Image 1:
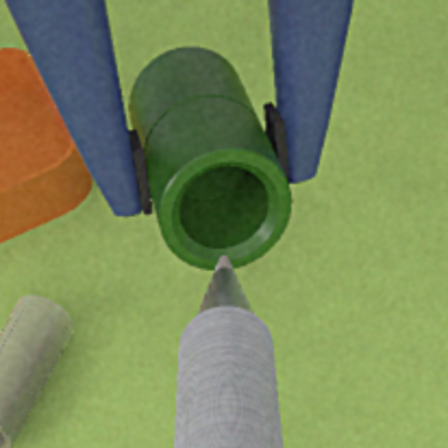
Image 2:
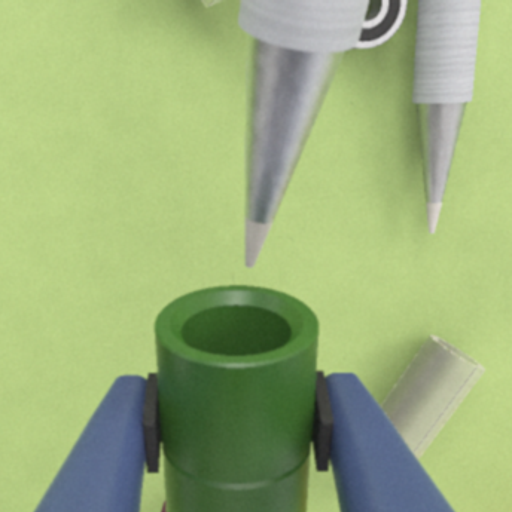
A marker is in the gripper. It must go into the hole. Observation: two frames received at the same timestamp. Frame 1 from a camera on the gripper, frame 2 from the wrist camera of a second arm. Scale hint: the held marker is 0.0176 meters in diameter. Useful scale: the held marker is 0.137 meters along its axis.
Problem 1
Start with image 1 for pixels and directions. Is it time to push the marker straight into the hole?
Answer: No. Tilt the marker's rear end 6.9 deg to the right and 10.9 deg away from the viewer, pivoting on its leading end. Move the marker 4 mm to the right and 5 mm toward the viewer. Then push it straight in.
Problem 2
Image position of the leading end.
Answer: [224, 258]
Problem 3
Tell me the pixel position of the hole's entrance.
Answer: [225, 213]
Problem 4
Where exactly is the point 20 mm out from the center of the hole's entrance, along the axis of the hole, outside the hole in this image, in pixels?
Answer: [243, 261]
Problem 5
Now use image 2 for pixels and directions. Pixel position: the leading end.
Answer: [249, 265]
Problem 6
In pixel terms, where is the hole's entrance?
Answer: [236, 320]
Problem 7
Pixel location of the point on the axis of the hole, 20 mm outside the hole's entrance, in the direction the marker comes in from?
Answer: [236, 215]
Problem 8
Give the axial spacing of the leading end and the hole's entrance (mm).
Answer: 8 mm
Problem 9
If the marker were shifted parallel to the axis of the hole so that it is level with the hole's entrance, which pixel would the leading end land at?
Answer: [248, 304]
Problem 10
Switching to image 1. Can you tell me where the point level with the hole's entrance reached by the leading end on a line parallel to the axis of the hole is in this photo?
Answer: [217, 239]
